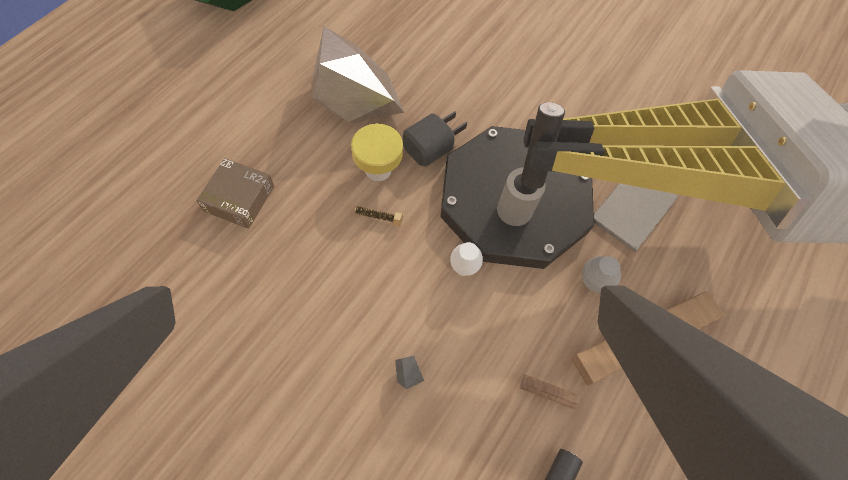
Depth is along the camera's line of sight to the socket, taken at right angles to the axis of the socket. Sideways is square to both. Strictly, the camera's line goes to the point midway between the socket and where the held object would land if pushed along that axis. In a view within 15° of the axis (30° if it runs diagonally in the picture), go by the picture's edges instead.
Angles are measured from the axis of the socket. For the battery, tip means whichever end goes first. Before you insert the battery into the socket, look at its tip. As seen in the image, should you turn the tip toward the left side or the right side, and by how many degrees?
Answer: The left side, 7 degrees
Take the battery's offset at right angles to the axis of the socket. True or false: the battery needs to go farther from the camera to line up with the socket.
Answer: True
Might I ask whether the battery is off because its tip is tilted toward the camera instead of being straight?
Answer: Yes
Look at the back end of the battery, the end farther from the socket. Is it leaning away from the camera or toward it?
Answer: Away
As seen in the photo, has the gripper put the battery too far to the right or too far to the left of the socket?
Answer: It has put it too far to the right.
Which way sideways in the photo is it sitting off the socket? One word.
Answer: right
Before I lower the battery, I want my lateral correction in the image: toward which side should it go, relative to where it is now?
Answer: The left.
